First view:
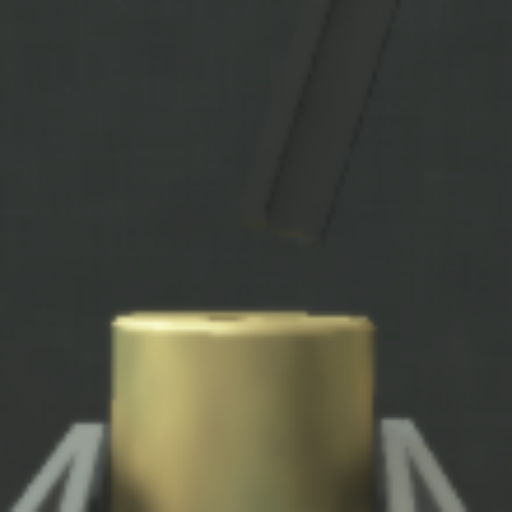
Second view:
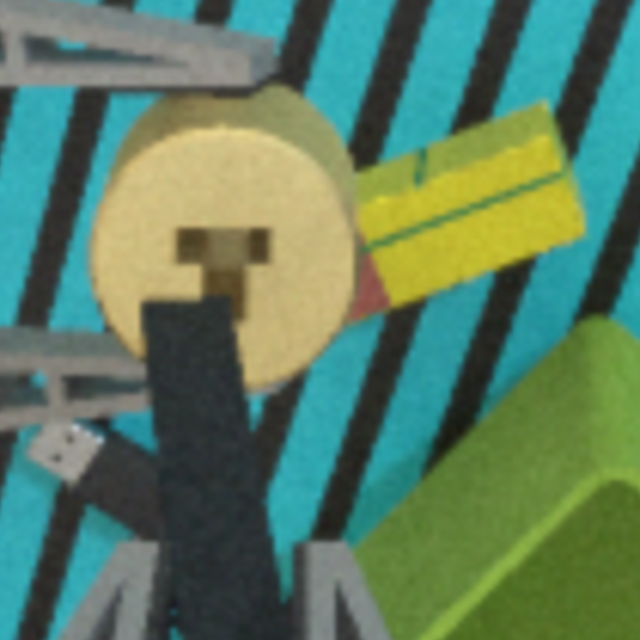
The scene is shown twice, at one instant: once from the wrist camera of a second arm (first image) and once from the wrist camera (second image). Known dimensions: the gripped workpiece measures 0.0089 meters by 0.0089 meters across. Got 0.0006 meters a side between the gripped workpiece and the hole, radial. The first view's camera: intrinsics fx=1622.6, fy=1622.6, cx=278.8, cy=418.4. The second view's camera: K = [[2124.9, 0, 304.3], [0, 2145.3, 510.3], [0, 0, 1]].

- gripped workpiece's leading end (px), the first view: (280, 231)
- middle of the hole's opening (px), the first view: (254, 318)
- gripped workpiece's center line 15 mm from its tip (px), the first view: (323, 96)
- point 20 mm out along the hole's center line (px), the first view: (256, 132)
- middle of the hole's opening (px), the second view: (223, 275)
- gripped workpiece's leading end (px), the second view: (185, 335)
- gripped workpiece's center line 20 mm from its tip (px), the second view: (204, 461)
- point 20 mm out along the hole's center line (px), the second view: (214, 342)
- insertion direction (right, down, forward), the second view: [0.00, -0.41, 0.91]
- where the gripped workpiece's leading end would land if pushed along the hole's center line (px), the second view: (190, 304)
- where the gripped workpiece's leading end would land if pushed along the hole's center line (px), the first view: (279, 320)
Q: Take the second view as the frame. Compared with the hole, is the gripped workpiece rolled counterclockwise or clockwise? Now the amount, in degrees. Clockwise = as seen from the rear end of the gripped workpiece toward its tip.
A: 0 deg
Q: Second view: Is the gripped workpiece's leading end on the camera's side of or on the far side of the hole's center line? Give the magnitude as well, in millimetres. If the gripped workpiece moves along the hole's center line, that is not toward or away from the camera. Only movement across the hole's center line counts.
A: 4 mm to the far side
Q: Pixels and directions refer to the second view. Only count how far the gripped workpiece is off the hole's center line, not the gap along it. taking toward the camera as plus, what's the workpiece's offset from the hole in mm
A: -4 mm
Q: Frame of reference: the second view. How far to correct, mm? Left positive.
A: -3 mm
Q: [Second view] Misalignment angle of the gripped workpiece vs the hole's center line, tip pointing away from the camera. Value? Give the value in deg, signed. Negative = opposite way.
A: -15
